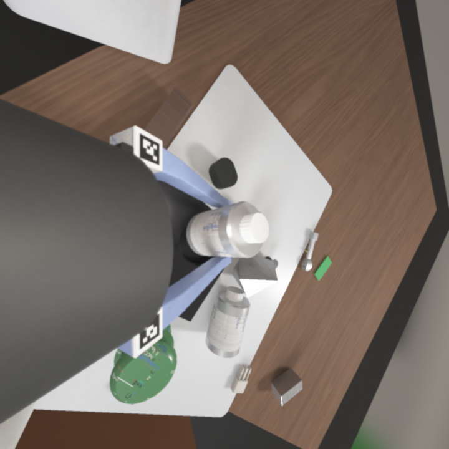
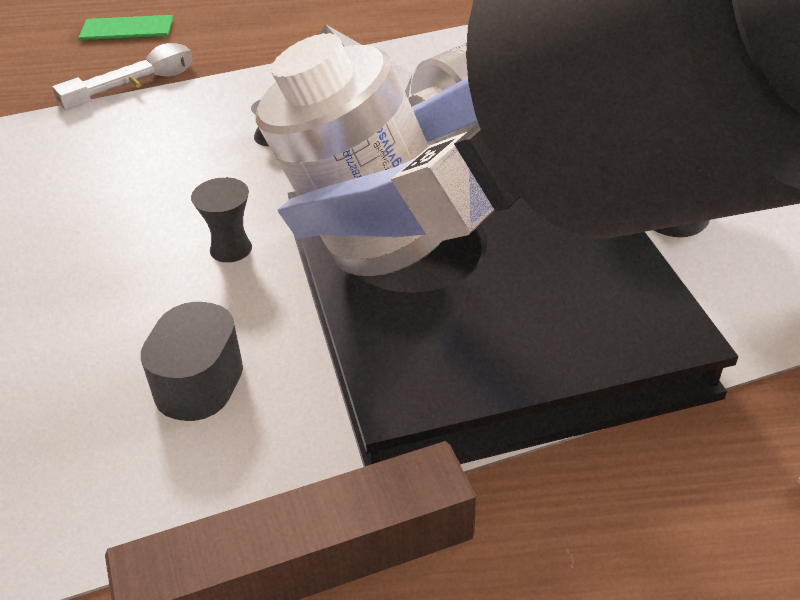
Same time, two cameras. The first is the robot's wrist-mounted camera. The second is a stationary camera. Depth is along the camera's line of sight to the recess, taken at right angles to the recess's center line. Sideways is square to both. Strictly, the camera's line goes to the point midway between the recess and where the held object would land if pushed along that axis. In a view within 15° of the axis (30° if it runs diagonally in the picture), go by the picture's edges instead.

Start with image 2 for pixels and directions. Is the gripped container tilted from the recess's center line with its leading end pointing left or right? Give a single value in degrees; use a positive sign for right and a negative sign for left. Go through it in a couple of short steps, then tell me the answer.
Leading end at (394, 233)
50 mm back along its center line: (343, 132)
If it were straight, that would be at (390, 126)
The difference has a component of 47.2 px left
At about 2.75 px/mm, that's 47.2 / 2.75 = 17.2 mm
Its rear end leans asin(17.2 / 50) = 20° that way, so its leading end points right
So: 20
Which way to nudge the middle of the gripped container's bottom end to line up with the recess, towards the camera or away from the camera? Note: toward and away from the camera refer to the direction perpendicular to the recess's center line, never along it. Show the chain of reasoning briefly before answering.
Image 2: leading end at (394, 233), recess at (413, 242)
Image 1: leading end at (204, 234), recess at (202, 243)
Let g be the gap along the axis, d the offset away from image 2's camera, and s the offset to the right in image 2
s ≈ -7.4 mm
In image 2 it looks 3.6 mm out along the axis: 0.77 g + 0.64 d + 0.01 s = 3.6
In image 1 it looks -3.7 mm out along the axis: 0.36 g + 0.89 d - 0.28 s = -3.7
Solving: g = 15.3 mm, d = -12.7 mm
So: away
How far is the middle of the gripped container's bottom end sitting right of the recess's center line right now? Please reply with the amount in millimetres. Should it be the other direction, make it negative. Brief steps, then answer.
Leading end at (394, 233), recess at (413, 242)
Gap along the axis ≈ 15.4 mm
Pushed straight in, it lands at (395, 262)
Its miss has a component of 17.7 px left
Scale that way ≈ 2.41 px/mm
Offset = 17.7 / 2.41 = 7.3 mm
So: -7.3
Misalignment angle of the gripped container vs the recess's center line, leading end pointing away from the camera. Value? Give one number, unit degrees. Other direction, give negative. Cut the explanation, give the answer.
-3
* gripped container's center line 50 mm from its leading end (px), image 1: (233, 230)
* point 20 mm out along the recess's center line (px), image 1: (207, 246)
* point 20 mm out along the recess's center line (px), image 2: (412, 204)
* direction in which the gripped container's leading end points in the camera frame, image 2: [0.37, 0.70, 0.61]
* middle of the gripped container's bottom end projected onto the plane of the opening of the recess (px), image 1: (200, 232)
